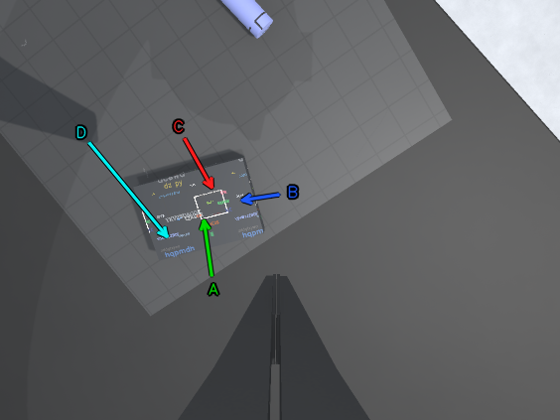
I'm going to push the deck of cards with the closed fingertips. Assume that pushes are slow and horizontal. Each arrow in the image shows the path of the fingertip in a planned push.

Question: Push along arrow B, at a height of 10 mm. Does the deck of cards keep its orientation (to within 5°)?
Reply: Yes

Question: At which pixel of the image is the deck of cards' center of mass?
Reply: [201, 208]

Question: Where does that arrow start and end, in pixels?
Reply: From [278, 194] to [242, 200]
